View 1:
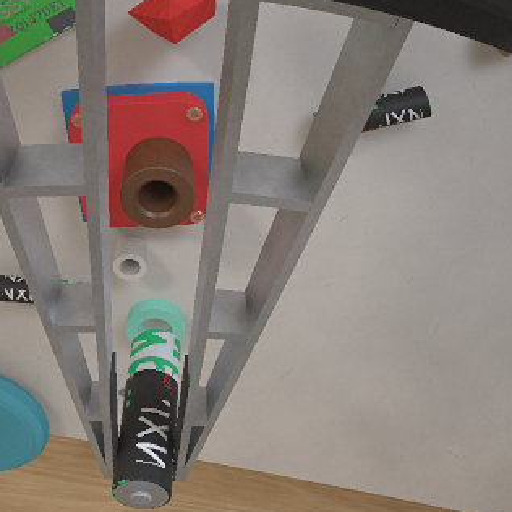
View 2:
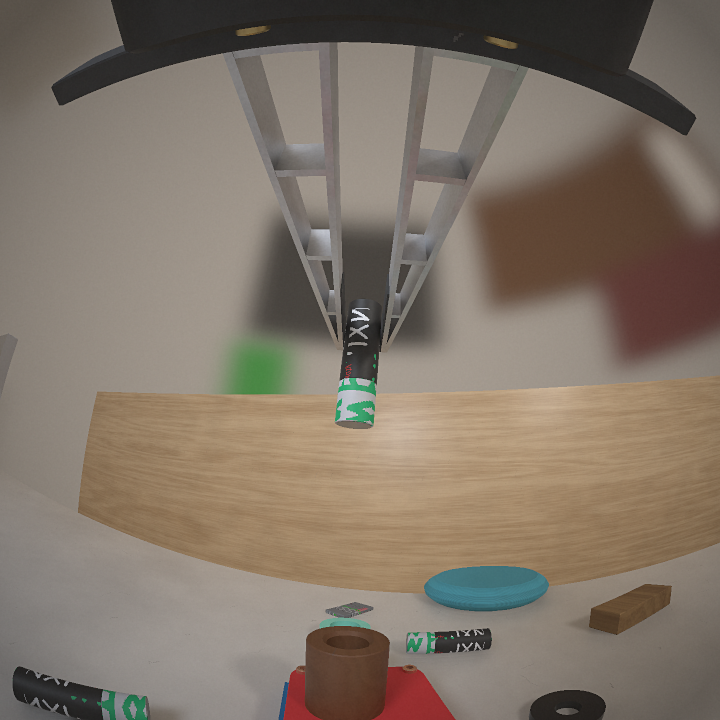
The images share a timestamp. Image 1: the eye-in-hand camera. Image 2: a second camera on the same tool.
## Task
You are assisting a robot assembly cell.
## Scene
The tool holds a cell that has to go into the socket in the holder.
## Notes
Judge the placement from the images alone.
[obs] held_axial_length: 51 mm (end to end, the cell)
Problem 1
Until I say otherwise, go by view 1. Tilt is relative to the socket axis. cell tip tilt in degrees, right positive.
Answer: 2
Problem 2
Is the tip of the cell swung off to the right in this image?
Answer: Yes.
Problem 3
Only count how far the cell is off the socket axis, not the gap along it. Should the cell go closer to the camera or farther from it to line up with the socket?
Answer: Closer
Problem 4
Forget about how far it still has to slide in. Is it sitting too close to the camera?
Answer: No
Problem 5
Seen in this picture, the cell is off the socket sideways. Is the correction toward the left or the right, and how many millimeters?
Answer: Toward the left, 1.8 mm
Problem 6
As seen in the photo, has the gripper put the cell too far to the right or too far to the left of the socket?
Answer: It has put it too far to the right.
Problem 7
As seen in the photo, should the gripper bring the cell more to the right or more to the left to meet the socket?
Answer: It should bring it more to the left.
